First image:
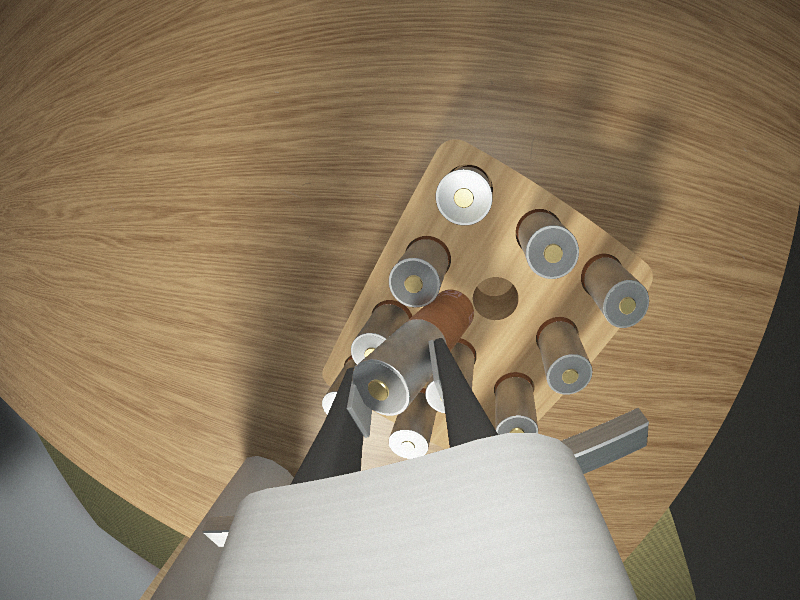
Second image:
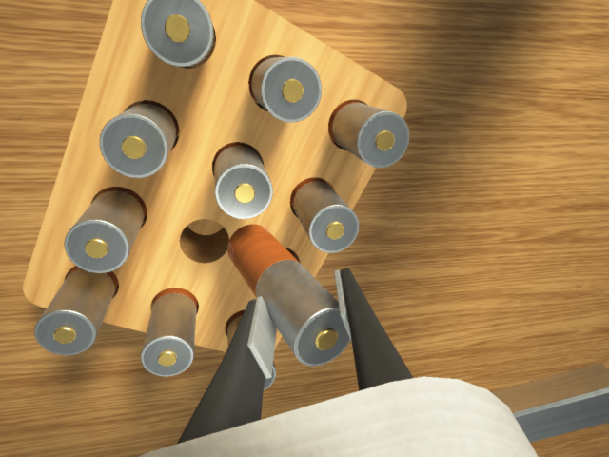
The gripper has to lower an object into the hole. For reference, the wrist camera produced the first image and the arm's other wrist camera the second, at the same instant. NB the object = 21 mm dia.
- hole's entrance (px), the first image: [495, 299]
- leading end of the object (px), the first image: [452, 310]
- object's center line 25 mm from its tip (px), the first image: [433, 332]
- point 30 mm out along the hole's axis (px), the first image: [497, 325]
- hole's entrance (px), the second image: [204, 241]
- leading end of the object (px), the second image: [249, 245]
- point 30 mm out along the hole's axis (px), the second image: [203, 272]
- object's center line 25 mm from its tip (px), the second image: [270, 270]
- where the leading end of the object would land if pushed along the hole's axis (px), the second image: [247, 233]
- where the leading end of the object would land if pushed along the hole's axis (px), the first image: [455, 299]

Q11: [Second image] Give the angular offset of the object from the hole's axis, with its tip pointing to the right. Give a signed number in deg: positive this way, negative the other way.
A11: -14

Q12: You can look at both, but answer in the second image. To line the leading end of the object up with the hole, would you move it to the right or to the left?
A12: left

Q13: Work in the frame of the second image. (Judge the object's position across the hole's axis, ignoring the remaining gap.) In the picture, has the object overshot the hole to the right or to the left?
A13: It has overshot to the right.

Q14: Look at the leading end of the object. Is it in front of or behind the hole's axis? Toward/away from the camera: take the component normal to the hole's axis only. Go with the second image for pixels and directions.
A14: in front

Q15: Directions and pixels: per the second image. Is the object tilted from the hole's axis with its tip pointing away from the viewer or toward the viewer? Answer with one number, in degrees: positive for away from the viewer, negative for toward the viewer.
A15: -1
